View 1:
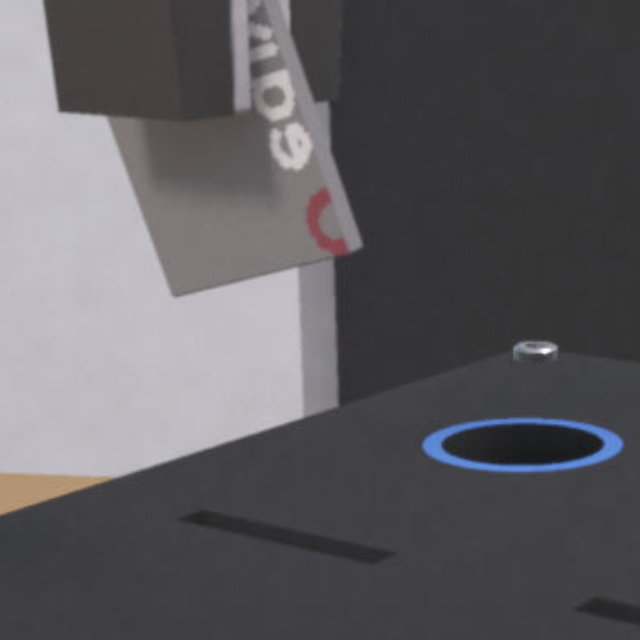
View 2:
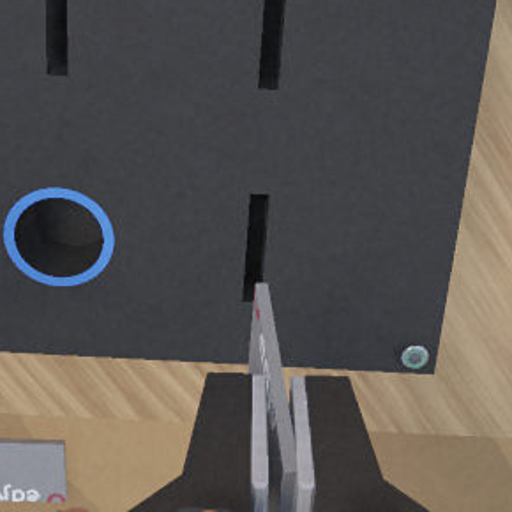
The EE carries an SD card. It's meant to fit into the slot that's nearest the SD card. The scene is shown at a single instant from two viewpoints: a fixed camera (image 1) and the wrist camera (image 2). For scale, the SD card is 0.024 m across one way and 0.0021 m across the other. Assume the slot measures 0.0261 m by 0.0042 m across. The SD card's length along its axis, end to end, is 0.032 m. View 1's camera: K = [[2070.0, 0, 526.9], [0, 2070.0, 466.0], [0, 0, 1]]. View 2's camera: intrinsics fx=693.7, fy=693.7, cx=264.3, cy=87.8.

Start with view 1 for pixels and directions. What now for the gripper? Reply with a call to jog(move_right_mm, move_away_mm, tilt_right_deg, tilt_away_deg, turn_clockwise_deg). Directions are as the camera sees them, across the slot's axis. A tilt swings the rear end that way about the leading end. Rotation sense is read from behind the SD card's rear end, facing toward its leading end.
jog(0.8, -0.4, 17, -5, 1)
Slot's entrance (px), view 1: x=283, y=536
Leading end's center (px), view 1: x=265, y=274
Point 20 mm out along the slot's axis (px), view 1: x=276, y=341
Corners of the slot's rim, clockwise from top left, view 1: x=174, y=519, x=202, y=509, x=399, y=553, x=372, y=564
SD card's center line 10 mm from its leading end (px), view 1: x=230, y=175
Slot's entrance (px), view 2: x=255, y=249
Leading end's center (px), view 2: x=256, y=329
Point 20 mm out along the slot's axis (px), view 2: x=255, y=303
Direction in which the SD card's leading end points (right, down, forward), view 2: [-0.13, -0.54, 0.83]
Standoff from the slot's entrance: 2.66 cm
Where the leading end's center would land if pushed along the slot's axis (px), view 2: x=256, y=253
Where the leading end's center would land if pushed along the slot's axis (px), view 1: x=275, y=535

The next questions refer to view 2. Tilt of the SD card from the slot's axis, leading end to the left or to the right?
Left

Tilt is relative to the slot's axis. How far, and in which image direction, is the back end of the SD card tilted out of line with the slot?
7° to the right
